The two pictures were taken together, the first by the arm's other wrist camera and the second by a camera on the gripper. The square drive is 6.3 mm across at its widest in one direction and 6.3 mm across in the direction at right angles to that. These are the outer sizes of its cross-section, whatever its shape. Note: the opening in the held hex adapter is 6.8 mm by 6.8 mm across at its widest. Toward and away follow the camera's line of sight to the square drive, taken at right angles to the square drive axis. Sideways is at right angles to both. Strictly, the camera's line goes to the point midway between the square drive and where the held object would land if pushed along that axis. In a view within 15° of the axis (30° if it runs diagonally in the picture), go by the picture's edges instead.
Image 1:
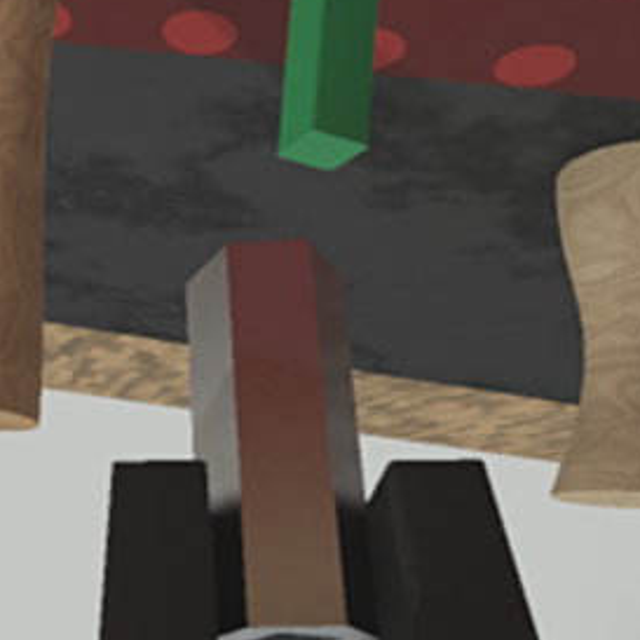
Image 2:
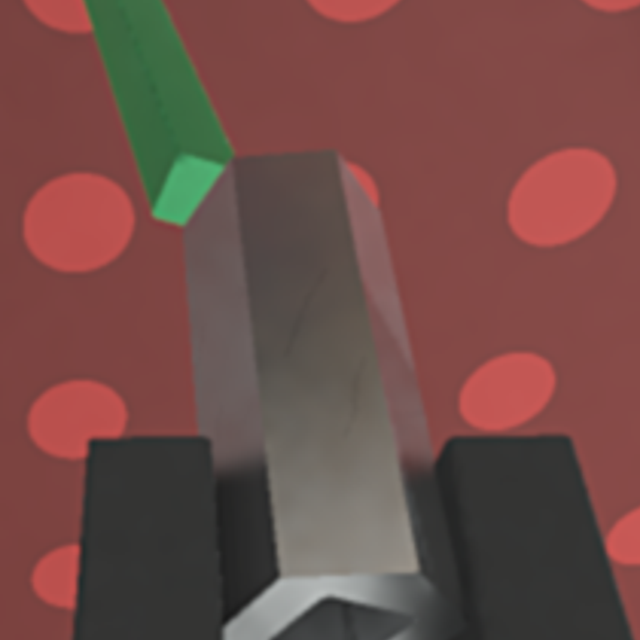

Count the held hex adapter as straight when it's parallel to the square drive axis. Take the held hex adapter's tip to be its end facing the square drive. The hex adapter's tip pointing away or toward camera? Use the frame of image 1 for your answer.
away
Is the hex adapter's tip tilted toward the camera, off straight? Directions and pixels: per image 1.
No.
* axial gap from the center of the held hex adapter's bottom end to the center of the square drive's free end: 12 mm
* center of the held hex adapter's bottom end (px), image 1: (262, 277)
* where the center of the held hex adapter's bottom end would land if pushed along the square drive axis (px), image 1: (273, 165)
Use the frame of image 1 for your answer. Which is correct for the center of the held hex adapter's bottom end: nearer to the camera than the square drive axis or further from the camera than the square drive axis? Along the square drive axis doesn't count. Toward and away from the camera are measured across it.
further
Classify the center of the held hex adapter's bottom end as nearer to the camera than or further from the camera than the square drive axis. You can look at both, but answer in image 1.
further
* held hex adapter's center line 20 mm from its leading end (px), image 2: (309, 418)
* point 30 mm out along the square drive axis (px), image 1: (296, 455)
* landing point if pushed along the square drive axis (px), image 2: (246, 149)
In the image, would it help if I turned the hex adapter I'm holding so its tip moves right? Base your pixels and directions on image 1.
Yes
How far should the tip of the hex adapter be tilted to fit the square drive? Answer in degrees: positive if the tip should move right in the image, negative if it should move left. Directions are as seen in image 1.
+8°
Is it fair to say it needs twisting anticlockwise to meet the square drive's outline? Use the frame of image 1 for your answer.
Yes
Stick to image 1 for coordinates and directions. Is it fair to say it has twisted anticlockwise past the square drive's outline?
No
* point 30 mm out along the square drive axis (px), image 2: (280, 401)
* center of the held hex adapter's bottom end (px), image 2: (280, 216)
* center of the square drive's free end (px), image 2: (198, 194)
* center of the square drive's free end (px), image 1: (321, 151)
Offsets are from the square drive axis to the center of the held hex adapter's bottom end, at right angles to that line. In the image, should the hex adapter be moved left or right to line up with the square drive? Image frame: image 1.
Right
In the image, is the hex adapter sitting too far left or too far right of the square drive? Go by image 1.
Left
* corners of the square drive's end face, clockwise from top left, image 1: (276, 155), (311, 129), (369, 146), (331, 171)
